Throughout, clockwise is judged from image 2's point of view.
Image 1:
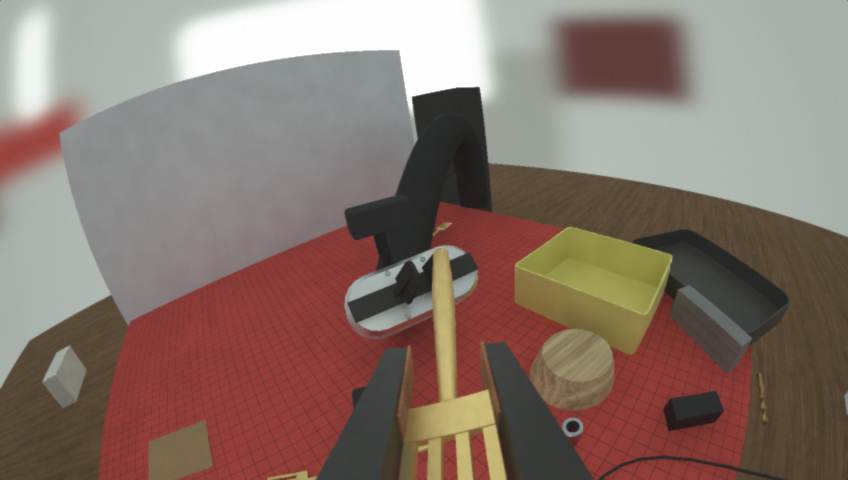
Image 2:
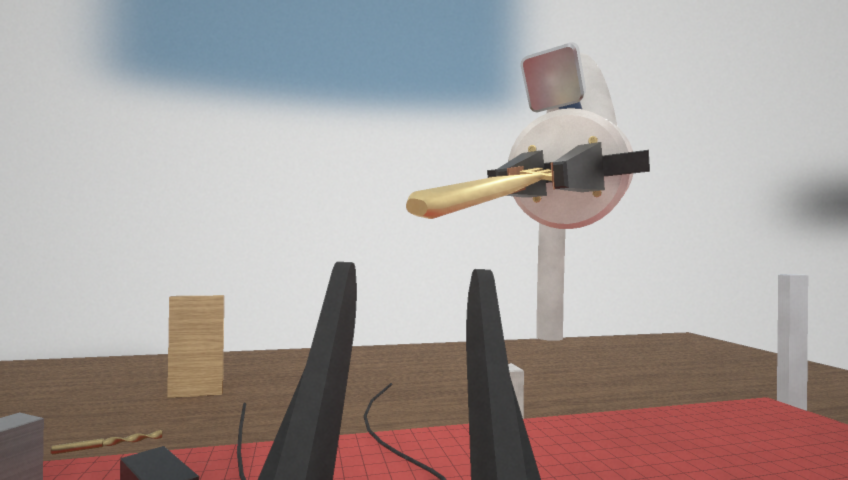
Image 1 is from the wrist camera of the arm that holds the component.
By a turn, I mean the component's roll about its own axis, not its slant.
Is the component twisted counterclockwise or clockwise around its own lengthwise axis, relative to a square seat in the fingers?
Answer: clockwise

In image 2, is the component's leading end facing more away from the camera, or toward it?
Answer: toward

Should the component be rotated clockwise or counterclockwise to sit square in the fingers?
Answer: counterclockwise
